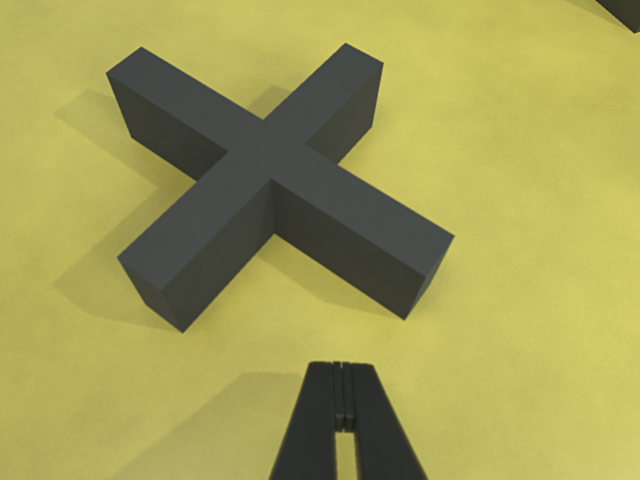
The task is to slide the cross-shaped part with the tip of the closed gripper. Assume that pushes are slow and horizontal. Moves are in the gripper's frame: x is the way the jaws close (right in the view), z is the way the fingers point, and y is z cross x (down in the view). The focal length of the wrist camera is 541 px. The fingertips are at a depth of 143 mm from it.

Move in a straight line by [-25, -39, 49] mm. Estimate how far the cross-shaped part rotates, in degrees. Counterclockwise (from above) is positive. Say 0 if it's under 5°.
0

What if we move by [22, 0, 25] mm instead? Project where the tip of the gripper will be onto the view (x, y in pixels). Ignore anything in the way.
[410, 325]

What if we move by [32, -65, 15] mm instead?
[485, 118]

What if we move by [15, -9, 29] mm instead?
[386, 290]

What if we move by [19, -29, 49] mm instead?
[398, 209]

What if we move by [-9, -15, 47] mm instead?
[311, 246]
